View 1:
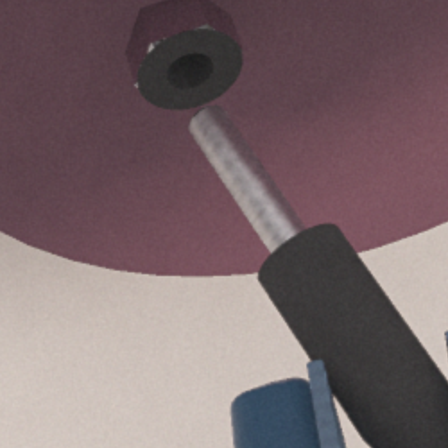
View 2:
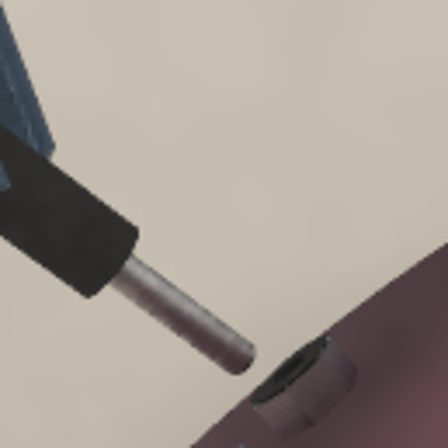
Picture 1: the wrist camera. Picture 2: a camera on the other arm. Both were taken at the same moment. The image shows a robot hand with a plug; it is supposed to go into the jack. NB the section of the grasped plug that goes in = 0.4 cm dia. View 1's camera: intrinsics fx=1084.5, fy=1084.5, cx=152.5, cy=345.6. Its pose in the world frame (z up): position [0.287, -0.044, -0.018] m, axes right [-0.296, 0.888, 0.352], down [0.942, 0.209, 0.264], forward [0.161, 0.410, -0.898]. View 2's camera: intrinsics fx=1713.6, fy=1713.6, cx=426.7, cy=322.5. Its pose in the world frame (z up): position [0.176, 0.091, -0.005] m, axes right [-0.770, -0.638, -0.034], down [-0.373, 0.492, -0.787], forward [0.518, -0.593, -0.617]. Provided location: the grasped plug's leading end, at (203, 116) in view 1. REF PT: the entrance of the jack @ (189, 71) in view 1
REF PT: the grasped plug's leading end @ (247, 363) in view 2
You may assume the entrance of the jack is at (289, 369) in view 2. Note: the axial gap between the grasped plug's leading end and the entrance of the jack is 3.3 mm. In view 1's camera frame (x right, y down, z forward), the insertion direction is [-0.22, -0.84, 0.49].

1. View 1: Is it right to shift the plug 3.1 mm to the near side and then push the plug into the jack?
Not yet. Tilt the plug's tail end 14° left and 7° to the near side, pivoting on its leading end. Then make that move, and guide it straight in.
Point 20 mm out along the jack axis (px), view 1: (242, 234)
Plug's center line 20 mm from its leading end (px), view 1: (310, 272)
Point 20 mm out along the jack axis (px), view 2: (161, 224)
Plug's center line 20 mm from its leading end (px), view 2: (95, 250)
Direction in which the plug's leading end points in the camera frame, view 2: [0.71, 0.57, 0.41]
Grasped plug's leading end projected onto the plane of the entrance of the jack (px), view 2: (267, 386)
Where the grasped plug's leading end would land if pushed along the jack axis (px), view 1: (195, 91)
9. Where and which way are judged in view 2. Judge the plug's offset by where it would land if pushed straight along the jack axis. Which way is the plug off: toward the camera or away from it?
Away from the camera, 1.0 mm.
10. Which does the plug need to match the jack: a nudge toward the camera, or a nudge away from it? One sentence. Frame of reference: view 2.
It needs a nudge toward the camera.
